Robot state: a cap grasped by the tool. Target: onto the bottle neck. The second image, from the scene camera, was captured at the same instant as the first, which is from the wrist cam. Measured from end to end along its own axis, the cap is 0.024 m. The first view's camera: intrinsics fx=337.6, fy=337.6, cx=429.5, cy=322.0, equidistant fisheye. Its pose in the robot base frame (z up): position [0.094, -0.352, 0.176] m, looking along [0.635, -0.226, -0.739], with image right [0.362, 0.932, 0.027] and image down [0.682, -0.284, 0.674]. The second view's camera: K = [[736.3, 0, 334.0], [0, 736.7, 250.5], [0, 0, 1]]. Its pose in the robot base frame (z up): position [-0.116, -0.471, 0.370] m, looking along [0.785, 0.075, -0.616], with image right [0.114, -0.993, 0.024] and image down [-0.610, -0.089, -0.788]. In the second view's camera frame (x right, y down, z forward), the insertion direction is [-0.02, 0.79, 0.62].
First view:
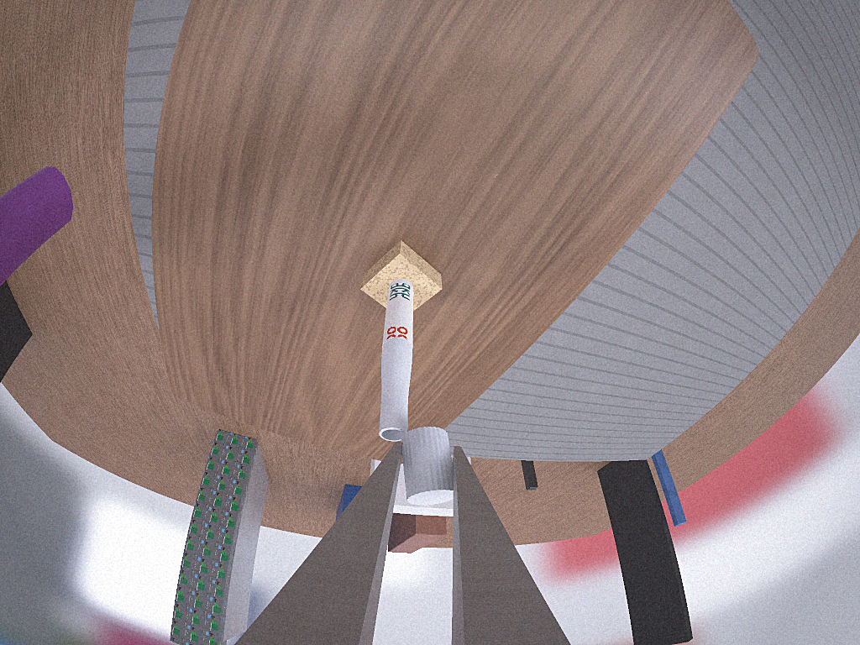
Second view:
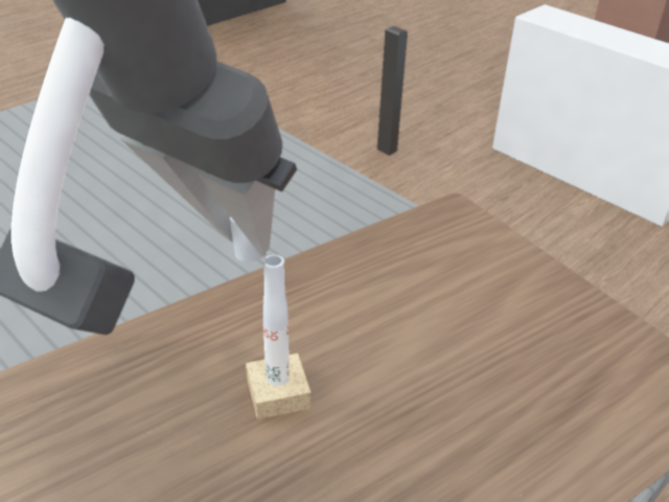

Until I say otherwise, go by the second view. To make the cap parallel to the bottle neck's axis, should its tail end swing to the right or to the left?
right

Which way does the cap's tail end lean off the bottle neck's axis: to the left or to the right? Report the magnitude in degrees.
4 degrees left

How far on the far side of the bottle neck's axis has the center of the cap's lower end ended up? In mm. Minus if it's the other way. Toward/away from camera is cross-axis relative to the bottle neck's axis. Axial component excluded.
3.9

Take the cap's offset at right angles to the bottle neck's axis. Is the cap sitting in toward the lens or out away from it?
out

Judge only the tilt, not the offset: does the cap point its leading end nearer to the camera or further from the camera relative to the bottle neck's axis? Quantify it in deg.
4 degrees nearer

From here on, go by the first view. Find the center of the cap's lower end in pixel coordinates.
(424, 437)

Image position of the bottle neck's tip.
(393, 435)

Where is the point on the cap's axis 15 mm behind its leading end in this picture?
(429, 473)

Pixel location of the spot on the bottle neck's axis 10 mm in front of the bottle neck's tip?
(392, 457)

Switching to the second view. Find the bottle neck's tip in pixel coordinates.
(273, 260)

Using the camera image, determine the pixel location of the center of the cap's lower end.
(251, 252)

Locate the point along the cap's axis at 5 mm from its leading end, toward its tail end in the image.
(250, 245)

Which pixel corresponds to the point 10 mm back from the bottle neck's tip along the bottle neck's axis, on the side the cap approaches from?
(273, 246)

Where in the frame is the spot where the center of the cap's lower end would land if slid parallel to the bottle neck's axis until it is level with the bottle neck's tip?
(251, 257)

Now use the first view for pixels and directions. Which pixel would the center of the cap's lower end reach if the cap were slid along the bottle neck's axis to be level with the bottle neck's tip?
(424, 430)

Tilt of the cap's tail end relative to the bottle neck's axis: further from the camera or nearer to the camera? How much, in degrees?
1 degree further

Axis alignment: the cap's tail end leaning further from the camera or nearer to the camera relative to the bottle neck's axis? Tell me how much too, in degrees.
1 degree further
